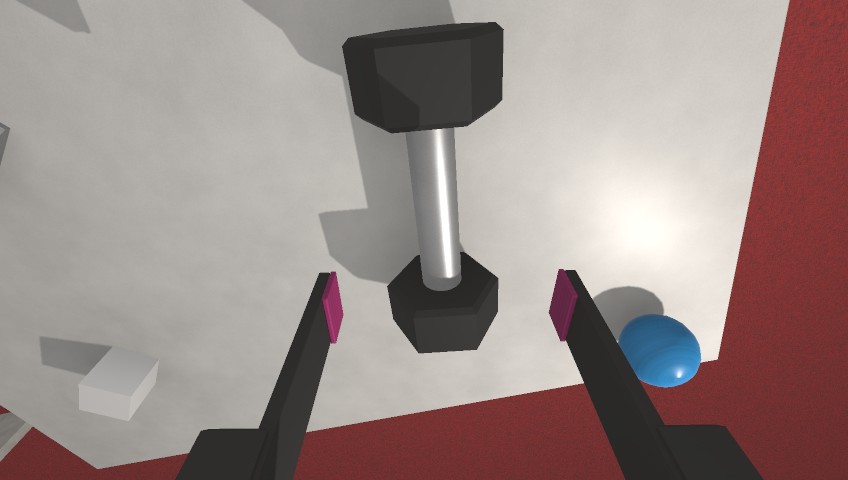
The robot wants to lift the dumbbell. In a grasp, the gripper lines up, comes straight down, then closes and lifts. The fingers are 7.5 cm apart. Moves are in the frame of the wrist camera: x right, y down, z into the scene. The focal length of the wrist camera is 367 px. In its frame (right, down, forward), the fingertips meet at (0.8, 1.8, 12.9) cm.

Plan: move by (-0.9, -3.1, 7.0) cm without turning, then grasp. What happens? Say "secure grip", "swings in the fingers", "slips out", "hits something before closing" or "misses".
slips out

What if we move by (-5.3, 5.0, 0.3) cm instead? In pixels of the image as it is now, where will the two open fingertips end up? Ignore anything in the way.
(194, 430) and (402, 428)

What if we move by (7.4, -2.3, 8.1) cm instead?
(500, 232) and (632, 230)

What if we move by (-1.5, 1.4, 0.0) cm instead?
(297, 333) and (510, 331)

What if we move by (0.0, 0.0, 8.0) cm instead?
(372, 273) and (503, 271)

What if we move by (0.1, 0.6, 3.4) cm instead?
(360, 294) and (529, 293)

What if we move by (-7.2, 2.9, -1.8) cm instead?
(88, 397) and (335, 395)

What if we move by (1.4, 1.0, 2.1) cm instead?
(385, 309) and (568, 307)

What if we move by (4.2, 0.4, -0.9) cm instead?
(461, 308) and (691, 306)
